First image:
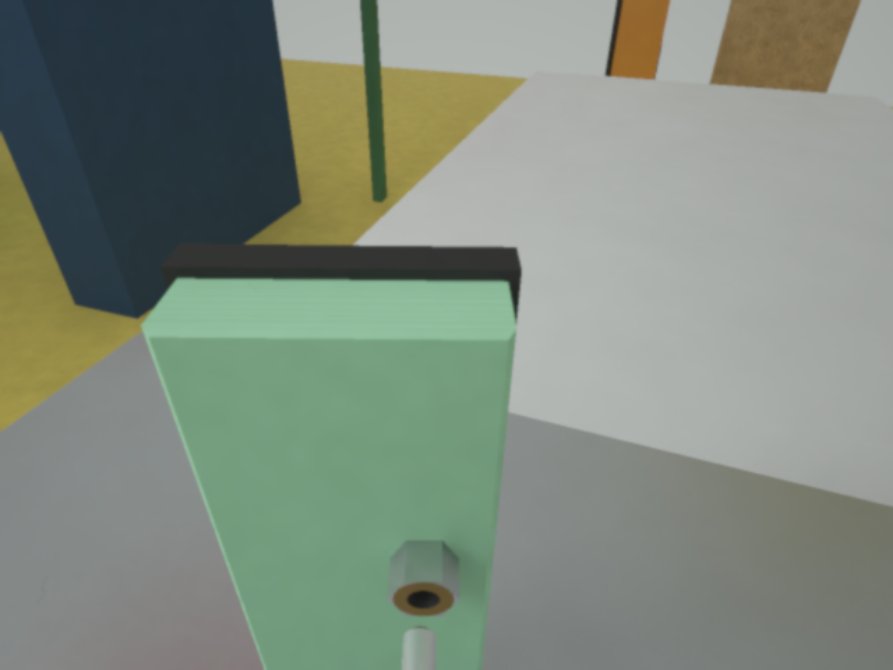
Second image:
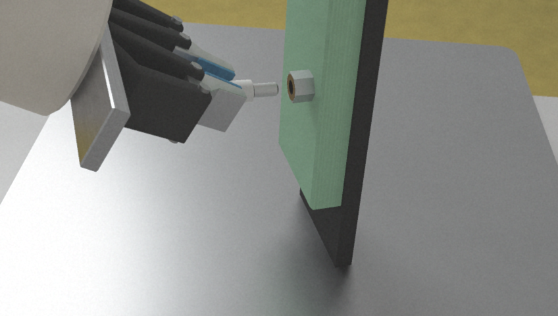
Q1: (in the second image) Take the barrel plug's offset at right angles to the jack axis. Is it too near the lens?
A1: No
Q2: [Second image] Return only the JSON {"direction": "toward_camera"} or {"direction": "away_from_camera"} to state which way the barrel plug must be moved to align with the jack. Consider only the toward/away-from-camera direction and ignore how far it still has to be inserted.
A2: {"direction": "toward_camera"}
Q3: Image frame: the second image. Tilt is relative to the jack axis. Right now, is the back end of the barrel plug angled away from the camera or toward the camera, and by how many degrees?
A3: Toward the camera, 2 degrees
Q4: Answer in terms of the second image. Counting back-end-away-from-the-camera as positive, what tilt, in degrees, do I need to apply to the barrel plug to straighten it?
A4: 2 degrees
